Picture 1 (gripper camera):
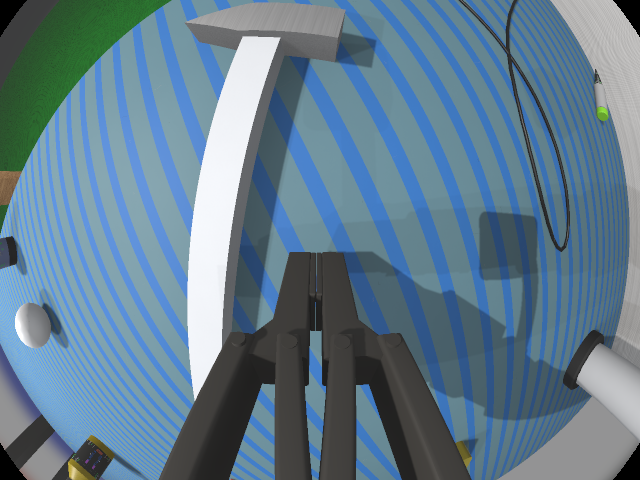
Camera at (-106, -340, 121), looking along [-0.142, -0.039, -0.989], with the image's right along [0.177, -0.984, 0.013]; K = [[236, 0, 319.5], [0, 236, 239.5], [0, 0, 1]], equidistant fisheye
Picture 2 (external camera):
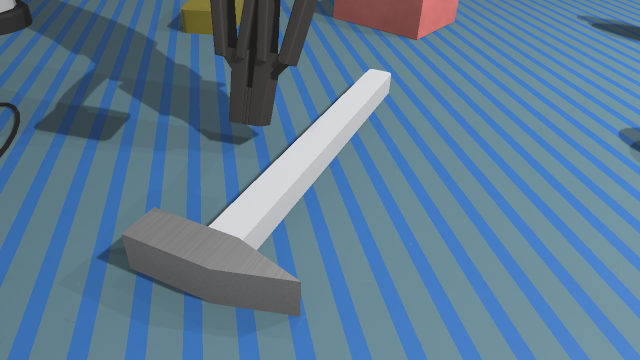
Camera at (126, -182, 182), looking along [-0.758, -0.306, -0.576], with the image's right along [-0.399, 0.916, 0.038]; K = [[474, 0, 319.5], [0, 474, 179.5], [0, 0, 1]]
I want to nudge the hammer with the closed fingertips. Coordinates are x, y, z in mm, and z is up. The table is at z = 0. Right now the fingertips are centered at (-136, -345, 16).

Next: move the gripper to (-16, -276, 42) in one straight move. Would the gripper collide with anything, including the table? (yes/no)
no

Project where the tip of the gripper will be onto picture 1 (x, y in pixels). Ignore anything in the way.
(217, 6)

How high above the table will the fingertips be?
42 mm
